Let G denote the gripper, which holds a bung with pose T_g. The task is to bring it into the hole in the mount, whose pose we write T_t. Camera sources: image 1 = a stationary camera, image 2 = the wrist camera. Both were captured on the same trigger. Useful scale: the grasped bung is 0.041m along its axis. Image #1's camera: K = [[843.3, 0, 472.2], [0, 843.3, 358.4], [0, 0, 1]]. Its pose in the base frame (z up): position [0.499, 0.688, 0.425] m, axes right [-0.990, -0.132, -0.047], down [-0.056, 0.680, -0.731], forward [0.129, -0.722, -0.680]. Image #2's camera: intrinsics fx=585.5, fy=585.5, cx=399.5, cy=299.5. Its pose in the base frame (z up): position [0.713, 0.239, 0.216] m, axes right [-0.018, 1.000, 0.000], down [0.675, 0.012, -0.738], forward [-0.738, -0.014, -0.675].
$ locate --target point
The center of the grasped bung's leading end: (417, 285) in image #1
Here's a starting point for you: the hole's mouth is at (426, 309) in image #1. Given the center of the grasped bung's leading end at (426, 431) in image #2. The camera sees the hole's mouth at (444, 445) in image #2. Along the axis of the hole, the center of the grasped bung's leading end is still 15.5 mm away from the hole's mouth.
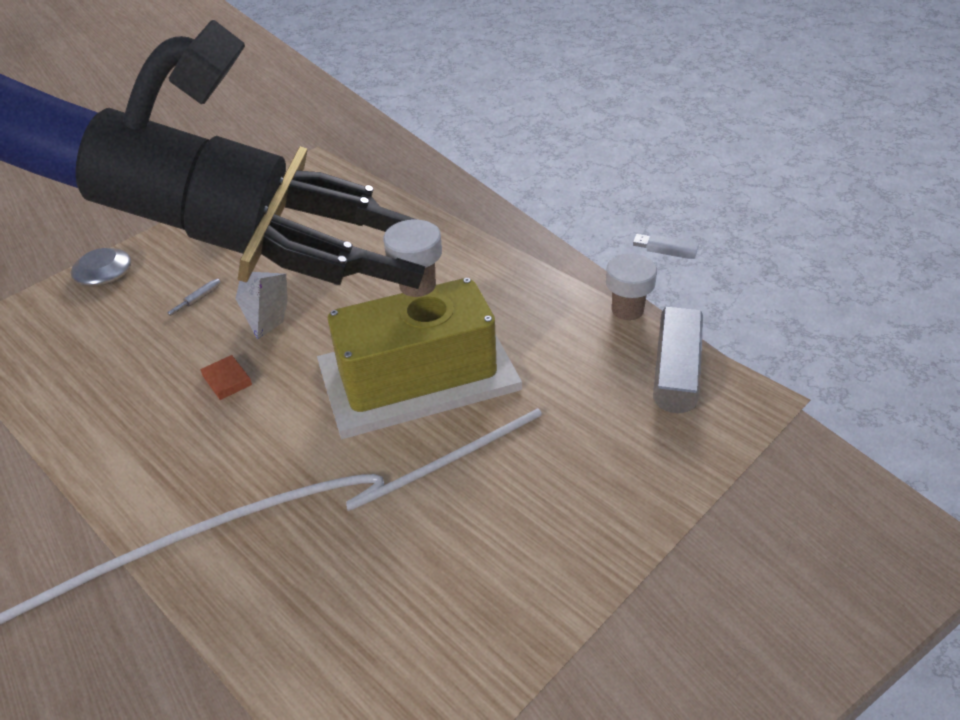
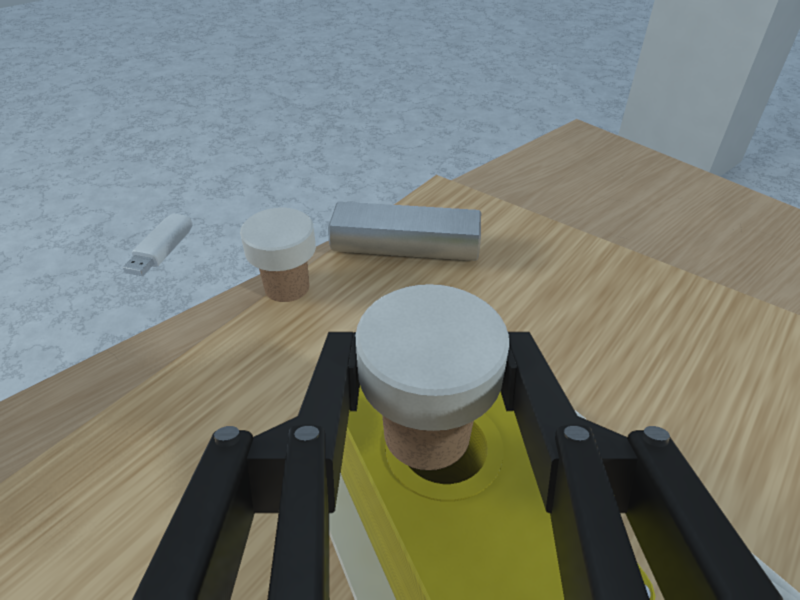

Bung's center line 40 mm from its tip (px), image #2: (432, 335)

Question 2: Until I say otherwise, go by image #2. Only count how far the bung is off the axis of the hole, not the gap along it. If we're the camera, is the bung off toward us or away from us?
toward us
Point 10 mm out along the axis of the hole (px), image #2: (445, 426)

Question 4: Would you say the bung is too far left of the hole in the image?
Yes
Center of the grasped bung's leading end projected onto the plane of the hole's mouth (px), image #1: (419, 303)
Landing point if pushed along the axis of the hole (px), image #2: (425, 461)
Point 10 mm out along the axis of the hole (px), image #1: (425, 297)
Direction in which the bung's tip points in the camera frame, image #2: [0.00, 0.74, 0.67]
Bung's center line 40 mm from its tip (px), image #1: (412, 236)

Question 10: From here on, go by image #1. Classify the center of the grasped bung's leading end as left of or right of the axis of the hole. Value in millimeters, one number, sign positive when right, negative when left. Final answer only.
-4

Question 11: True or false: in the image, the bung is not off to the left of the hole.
False
